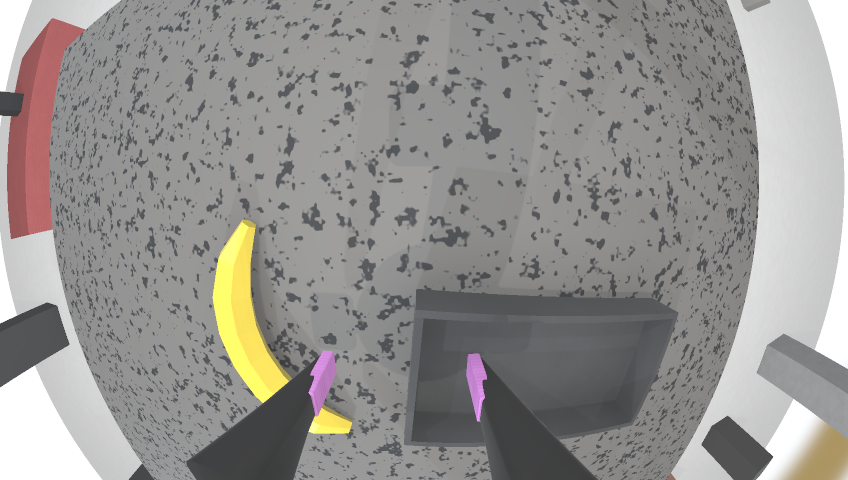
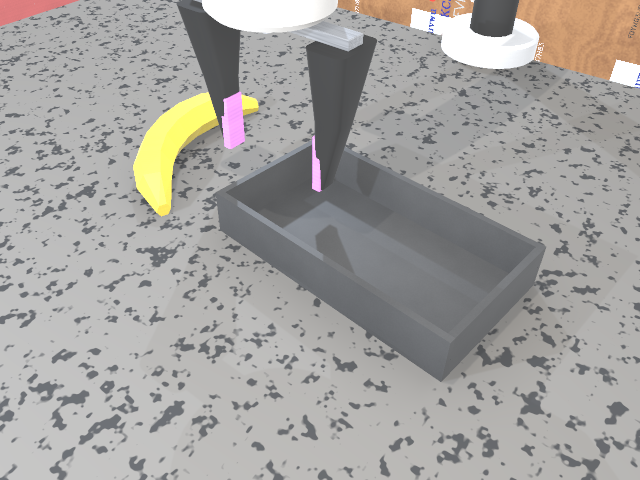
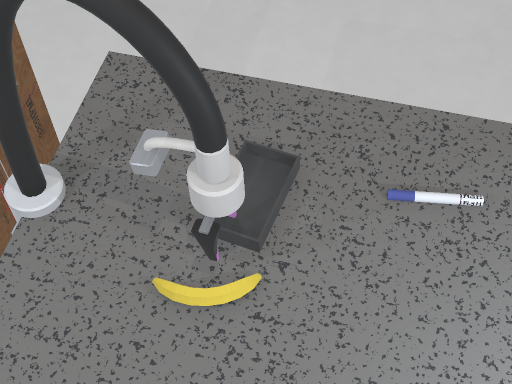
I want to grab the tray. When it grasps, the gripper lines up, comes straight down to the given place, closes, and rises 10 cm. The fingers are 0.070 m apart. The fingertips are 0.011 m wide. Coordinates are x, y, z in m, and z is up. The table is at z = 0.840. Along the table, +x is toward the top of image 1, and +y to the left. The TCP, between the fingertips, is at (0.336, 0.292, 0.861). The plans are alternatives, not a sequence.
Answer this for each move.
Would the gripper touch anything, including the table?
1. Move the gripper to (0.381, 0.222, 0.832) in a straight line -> Yes
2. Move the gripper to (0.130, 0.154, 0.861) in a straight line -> Yes
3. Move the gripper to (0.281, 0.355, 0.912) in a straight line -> No
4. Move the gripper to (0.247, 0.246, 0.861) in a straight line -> Yes
